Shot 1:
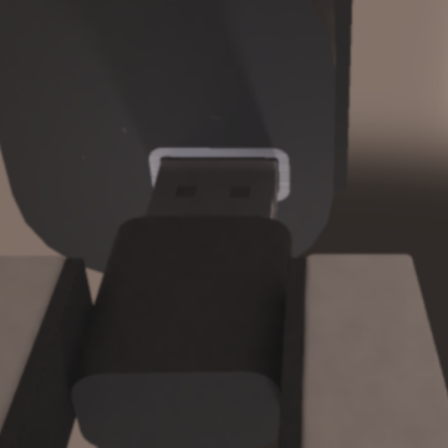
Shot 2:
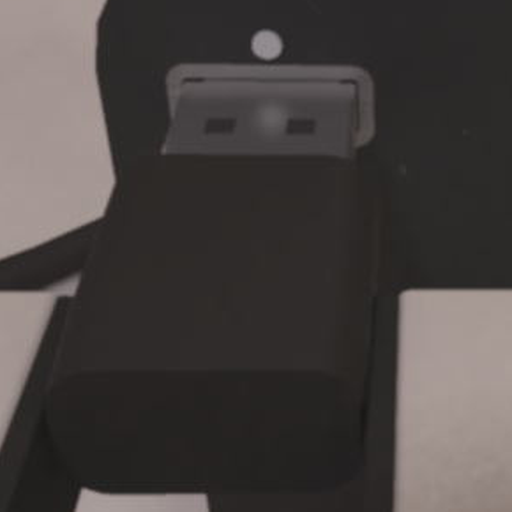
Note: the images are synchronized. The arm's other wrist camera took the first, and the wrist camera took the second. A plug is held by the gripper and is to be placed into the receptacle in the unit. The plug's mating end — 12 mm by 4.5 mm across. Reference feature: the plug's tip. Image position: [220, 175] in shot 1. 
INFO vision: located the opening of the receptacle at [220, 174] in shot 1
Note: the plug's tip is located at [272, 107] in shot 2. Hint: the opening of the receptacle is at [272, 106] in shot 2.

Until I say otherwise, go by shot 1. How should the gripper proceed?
It's lined up and straight, so push it straight in.

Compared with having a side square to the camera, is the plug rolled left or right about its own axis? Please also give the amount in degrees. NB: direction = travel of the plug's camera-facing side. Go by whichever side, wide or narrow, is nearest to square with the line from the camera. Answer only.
11.3° left

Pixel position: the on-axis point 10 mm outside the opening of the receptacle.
[210, 237]

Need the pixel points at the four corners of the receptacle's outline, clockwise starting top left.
[159, 156], [278, 156], [279, 192], [164, 192]

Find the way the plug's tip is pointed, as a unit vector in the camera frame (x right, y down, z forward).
[-0.06, -0.57, 0.82]

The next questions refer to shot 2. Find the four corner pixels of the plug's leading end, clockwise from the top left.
[183, 79], [355, 81], [357, 134], [189, 132]

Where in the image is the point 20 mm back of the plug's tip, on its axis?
[234, 297]

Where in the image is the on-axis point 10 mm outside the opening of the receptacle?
[255, 191]

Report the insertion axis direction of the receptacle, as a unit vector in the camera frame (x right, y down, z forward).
[-0.06, -0.57, 0.82]

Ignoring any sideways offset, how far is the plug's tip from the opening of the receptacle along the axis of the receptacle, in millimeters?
0 mm

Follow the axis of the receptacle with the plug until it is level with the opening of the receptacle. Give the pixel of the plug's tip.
[272, 106]

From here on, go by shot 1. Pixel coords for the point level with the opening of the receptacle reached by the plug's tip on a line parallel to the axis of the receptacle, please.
[220, 174]
